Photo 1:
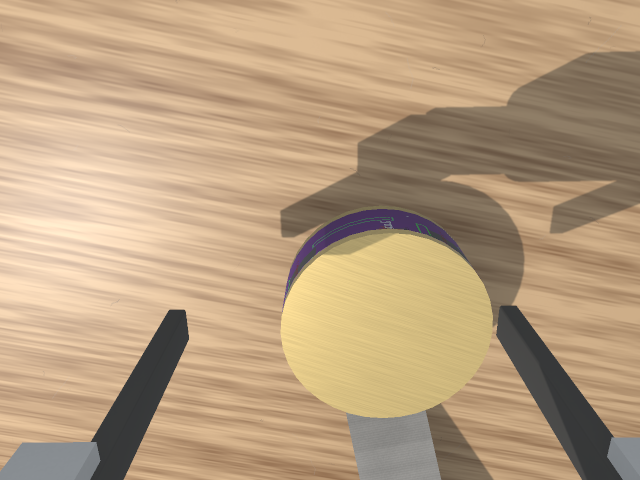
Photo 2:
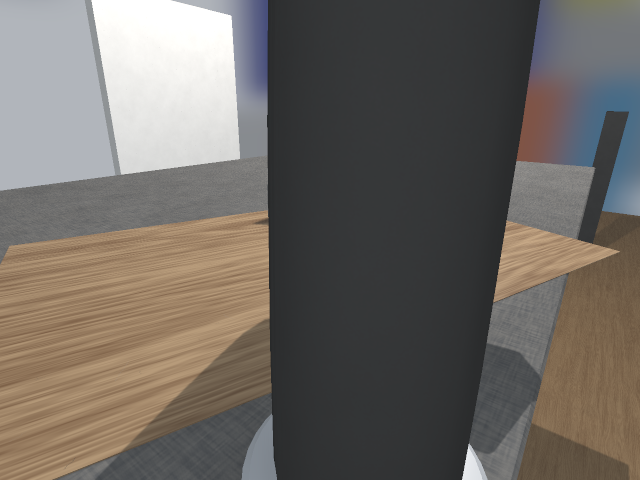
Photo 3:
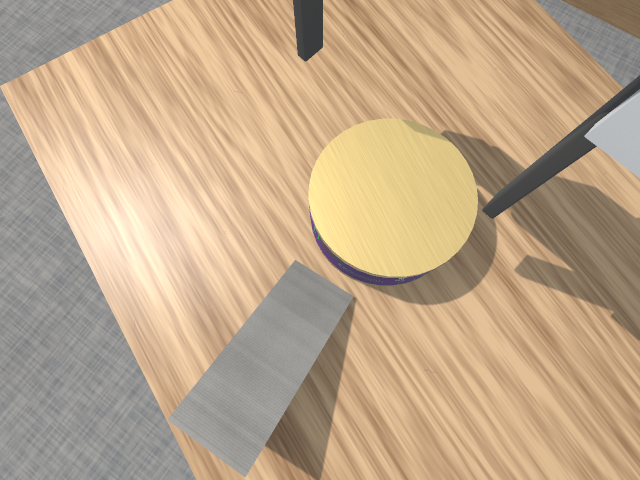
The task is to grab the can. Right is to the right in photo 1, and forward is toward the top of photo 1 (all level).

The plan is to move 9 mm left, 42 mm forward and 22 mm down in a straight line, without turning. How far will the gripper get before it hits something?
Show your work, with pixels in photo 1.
Path of the gripper's tip: [341, 322] to [315, 189]
Height above the table: 57 mm to 35 mm
Nothing is in the way.
Answer: All the way
